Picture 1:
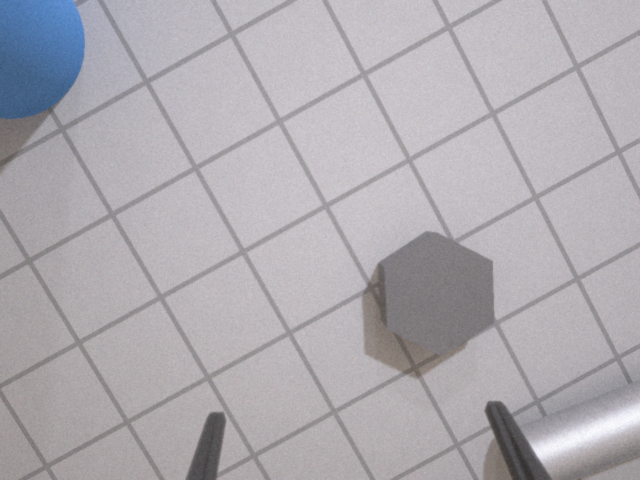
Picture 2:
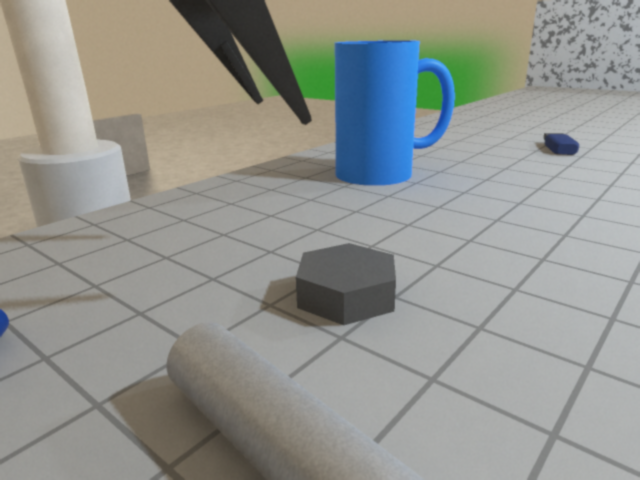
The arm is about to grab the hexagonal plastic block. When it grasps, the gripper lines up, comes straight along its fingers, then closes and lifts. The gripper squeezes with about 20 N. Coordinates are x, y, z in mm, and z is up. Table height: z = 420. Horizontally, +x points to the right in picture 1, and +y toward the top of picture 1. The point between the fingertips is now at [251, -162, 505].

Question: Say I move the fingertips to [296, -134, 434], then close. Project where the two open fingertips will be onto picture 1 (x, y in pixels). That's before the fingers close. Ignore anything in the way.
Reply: [366, 269] and [522, 264]

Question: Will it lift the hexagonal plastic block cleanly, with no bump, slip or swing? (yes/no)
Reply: yes
